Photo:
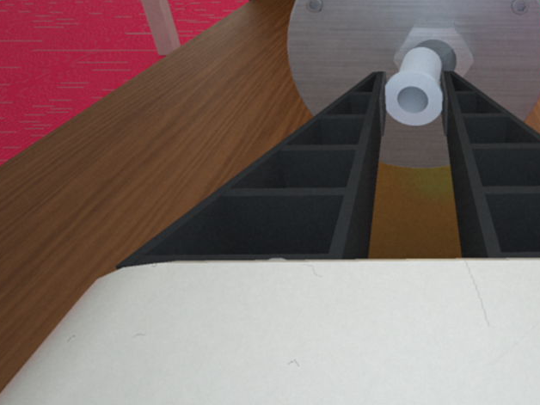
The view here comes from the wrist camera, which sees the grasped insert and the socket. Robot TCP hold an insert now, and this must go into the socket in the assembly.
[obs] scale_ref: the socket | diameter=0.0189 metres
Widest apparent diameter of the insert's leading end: 39 px
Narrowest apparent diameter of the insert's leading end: 34 px
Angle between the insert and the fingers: 9°
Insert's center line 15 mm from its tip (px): (417, 82)
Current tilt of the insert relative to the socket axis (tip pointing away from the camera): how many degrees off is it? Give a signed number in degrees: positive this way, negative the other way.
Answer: -2
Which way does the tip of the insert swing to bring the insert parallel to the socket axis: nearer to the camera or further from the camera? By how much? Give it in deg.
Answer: 2° further
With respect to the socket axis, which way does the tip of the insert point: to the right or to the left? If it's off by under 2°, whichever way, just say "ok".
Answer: Right
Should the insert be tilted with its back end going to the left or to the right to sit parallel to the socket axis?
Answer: Right
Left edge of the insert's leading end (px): (403, 63)
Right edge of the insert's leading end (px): (441, 67)
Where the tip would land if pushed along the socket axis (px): (422, 62)
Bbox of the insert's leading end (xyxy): [403, 47, 441, 82]
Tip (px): (422, 65)
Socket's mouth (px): (433, 61)
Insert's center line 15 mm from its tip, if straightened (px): (420, 81)
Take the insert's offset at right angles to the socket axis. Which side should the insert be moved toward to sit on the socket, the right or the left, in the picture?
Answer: right
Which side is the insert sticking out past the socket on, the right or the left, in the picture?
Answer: left
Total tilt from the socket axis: 5°
